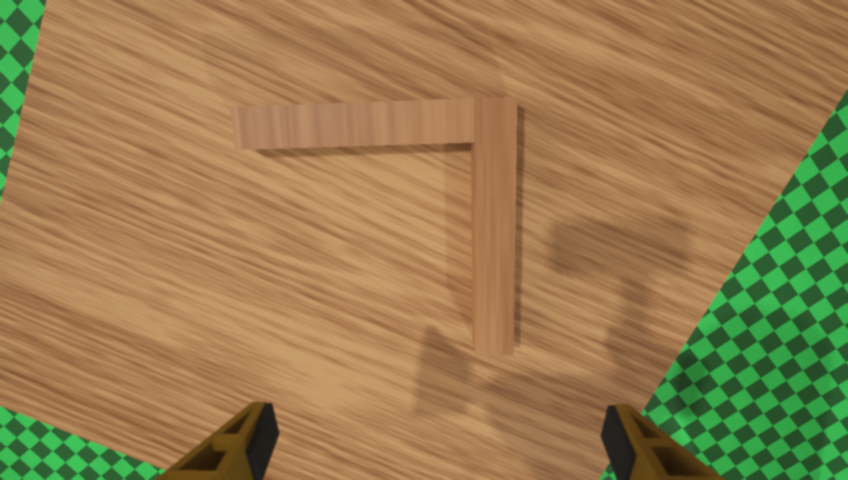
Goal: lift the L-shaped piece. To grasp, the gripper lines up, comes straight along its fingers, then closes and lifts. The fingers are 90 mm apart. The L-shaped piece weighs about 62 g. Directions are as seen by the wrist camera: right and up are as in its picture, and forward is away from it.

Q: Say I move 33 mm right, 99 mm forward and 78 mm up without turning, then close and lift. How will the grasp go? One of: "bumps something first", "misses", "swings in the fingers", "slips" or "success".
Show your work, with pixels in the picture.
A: Open fingertips: (407, 182) and (589, 181)
Their height above the table: 14 mm
Way in: clear.
The fingers overlap it by 9 mm from their tips.
Width at the pads: 19 mm
Once gripped, the pads press on it head-on.
Weight: about 62 g
Center of mass: (430, 182)
The pads can hold that.
Answer: success
